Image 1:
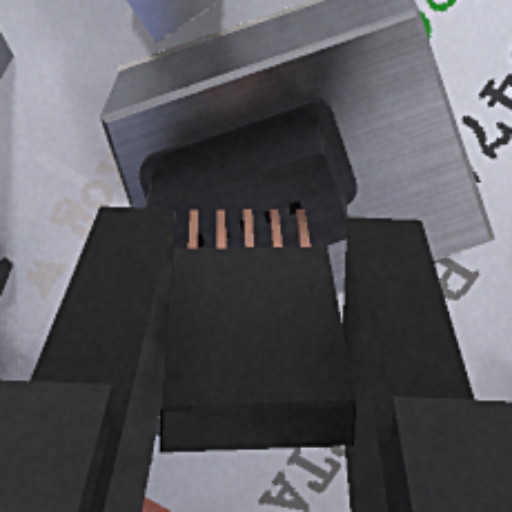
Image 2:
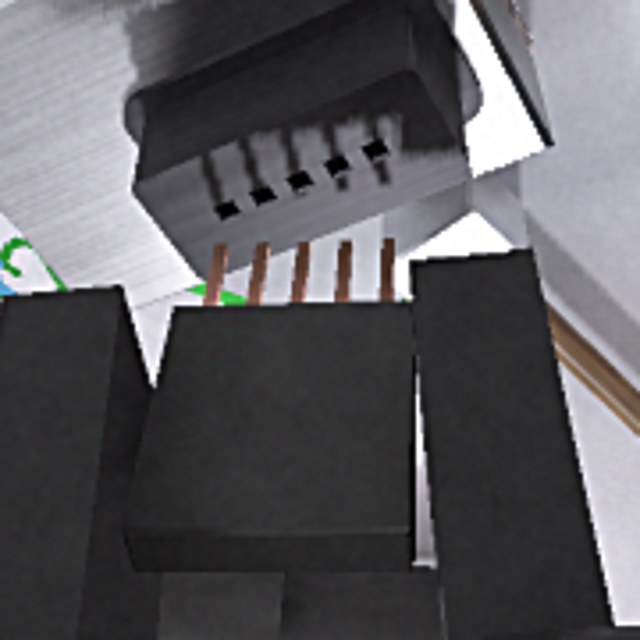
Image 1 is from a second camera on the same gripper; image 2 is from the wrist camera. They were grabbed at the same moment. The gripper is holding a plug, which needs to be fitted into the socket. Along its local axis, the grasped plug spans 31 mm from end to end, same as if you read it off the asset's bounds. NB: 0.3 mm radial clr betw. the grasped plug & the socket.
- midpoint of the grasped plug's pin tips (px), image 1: [247, 213]
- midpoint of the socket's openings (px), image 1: [246, 226]
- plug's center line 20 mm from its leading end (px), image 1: [254, 337]
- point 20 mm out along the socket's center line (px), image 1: [240, 342]
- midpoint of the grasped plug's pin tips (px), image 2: [304, 246]
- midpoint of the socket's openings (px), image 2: [300, 182]
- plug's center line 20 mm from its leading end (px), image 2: [282, 428]
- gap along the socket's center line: 3.6 mm
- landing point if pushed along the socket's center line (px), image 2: [304, 218]
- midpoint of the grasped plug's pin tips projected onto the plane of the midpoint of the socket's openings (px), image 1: [248, 197]
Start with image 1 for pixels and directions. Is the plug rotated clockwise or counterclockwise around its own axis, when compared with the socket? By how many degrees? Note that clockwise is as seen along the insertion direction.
21° clockwise
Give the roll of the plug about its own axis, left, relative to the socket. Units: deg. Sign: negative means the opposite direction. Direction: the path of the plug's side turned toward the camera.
-21
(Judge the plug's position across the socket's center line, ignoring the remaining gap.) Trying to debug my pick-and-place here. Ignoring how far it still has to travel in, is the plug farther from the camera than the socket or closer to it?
Closer
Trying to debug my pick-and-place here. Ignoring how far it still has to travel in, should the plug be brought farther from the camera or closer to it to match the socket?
Farther
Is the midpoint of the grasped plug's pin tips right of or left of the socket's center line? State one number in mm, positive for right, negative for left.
0.1
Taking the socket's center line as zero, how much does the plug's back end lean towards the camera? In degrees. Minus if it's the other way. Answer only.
-2
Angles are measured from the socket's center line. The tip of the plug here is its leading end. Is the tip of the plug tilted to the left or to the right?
The tip is tilted to the left.
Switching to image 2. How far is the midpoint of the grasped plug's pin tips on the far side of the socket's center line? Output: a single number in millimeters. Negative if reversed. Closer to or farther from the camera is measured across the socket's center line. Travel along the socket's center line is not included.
4.0
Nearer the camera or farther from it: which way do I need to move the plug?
Nearer the camera.
